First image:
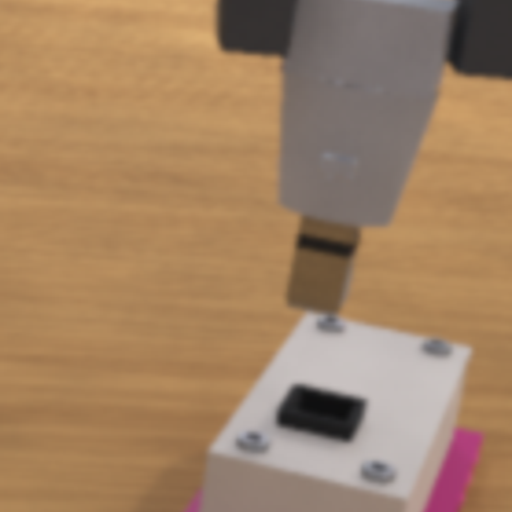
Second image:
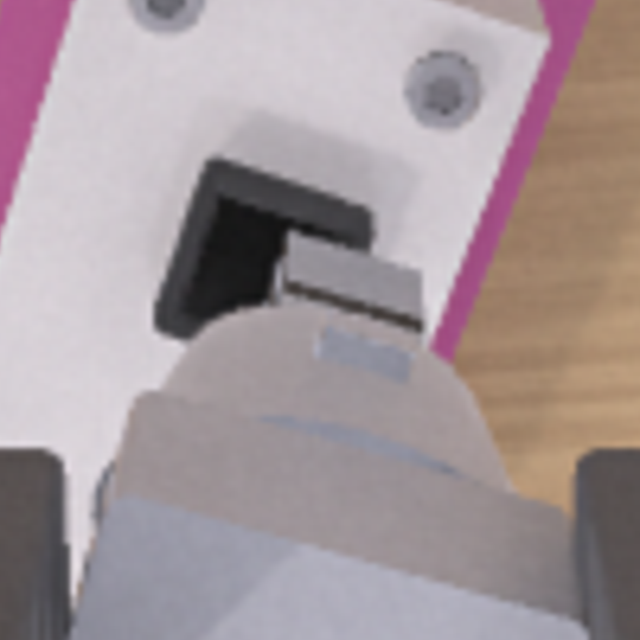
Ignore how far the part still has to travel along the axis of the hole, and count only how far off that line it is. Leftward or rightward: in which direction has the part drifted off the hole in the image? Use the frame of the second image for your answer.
Rightward

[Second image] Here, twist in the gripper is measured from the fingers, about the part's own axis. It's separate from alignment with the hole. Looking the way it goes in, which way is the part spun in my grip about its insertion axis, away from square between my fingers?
Clockwise

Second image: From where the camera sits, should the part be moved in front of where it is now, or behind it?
behind

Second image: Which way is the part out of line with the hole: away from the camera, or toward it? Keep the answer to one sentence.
It is out of line toward the camera.
